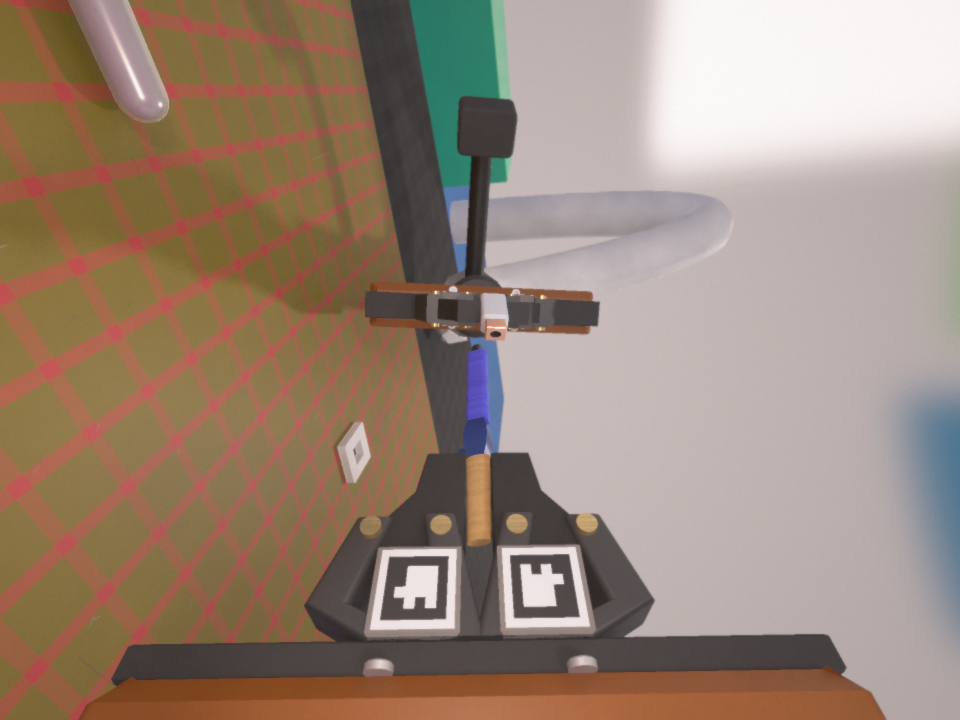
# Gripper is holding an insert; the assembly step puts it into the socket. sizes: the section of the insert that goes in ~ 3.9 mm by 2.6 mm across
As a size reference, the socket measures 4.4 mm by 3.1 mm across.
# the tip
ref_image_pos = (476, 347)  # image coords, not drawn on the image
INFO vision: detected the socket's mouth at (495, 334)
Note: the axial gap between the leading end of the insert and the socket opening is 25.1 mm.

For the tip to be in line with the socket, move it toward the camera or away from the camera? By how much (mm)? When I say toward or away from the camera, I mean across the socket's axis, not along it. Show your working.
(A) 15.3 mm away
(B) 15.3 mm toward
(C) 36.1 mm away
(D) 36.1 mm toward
Tip at (476, 347), socket at (495, 334)
Gap along the axis ≈ 25.1 mm
Pushed straight in, it lands at (474, 305)
Its miss has a component of 30.2 px toward the camera
Scale that way ≈ 1.98 px/mm
Offset = 30.2 / 1.98 = 15.3 mm
Answer: A
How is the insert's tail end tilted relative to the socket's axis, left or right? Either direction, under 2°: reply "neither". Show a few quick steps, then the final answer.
Tip at (476, 347)
50 mm back along its center line: (478, 459)
If it were straight, that would be at (483, 465)
The difference has a component of 4.7 px left
At about 3.69 px/mm, that's 4.7 / 3.69 = 1.3 mm
Its tail end leans asin(1.3 / 50) = 1° that way, so its tip points right
Answer: neither
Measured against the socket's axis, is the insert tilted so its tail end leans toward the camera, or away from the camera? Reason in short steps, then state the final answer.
Tip at (476, 347)
50 mm back along its center line: (478, 459)
If it were straight, that would be at (483, 465)
The difference has a component of 6.3 px toward the camera
At about 2.2 px/mm, that's 6.3 / 2.2 = 2.9 mm
Its tail end leans asin(2.9 / 50) = 3° that way, so its tip points away from the camera
Answer: toward
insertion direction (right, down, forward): [-0.04, -0.67, 0.74]
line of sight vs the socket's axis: 39°
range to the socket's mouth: 19.2 cm
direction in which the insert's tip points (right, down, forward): [-0.01, -0.63, 0.78]
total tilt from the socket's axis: 4°
